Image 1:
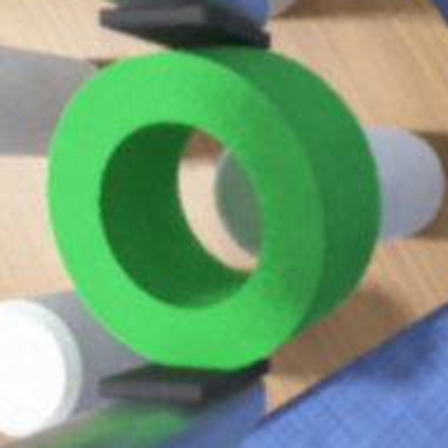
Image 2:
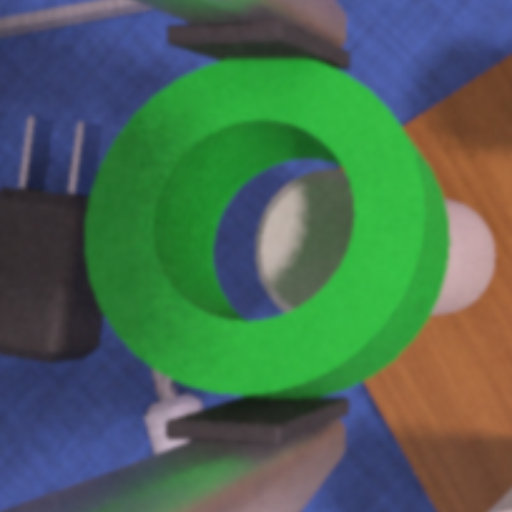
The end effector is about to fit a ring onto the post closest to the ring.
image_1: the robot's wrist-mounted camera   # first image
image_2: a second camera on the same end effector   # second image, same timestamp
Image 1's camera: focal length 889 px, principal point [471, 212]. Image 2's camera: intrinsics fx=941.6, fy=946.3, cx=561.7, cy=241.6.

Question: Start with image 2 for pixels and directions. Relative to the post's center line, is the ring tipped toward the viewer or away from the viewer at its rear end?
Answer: toward
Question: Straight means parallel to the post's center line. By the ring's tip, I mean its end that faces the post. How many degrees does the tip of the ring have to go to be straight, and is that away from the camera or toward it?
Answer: 5°, toward the camera
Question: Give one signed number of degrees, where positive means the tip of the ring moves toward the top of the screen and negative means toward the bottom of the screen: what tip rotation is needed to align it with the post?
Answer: 10
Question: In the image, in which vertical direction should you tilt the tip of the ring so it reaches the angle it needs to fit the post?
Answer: Up
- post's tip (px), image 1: [276, 190]
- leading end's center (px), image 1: [251, 192]
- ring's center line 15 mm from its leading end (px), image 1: [190, 213]
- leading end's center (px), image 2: [300, 245]
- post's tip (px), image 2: [323, 247]
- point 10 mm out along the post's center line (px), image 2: [294, 245]
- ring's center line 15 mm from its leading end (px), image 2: [261, 223]
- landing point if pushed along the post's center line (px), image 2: [324, 247]
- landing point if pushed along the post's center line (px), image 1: [275, 190]
